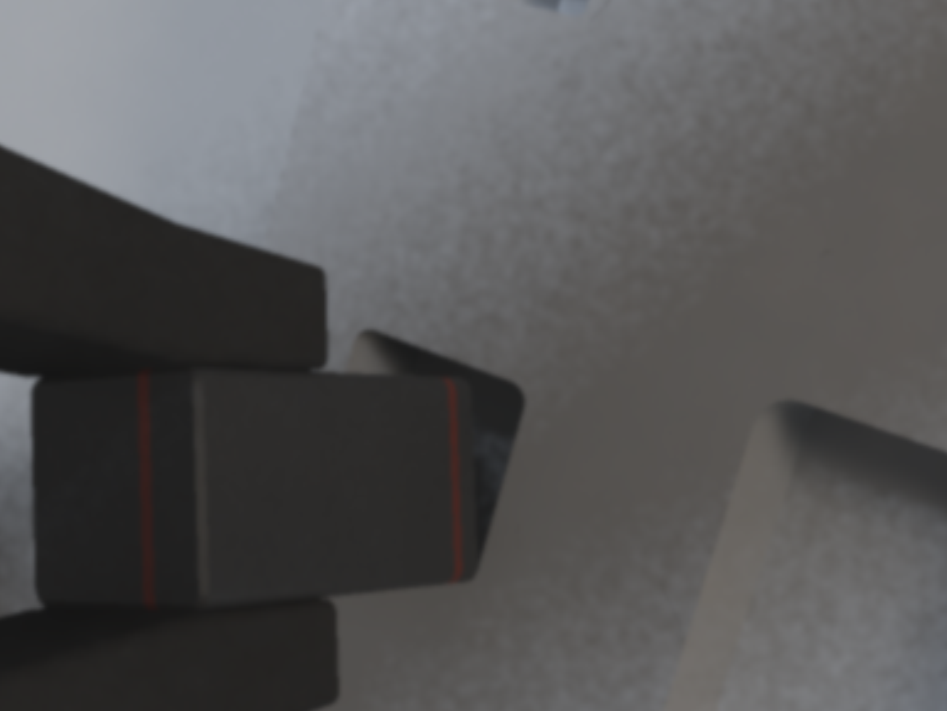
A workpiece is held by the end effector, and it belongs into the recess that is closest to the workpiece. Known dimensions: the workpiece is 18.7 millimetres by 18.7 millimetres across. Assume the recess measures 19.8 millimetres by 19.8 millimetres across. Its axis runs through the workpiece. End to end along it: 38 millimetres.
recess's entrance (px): (414, 454)
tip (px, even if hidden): (393, 481)
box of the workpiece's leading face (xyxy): [316, 383, 476, 576]
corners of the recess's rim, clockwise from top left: (358, 324), (530, 388), (472, 589), (308, 514)
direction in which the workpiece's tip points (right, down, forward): [0.63, 0.02, 0.77]
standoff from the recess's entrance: 2.7 mm
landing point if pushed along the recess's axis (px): (408, 480)
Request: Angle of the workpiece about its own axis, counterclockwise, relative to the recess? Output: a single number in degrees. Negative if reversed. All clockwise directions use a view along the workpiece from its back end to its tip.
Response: 21.6
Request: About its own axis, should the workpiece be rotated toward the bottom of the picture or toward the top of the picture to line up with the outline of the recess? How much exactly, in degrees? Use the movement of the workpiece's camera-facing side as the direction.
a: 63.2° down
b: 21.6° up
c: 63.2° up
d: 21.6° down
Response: d
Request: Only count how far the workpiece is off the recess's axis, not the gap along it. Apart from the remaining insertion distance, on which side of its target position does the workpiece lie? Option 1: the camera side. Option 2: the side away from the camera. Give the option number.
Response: 2
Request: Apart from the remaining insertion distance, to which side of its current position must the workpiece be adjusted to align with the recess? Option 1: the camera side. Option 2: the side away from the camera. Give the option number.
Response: 1
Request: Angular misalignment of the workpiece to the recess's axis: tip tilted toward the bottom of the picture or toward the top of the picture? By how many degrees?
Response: down, 2.5°
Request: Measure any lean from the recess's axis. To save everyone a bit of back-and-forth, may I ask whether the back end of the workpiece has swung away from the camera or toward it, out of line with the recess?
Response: Away
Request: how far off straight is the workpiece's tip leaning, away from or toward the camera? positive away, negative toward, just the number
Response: -1.7°
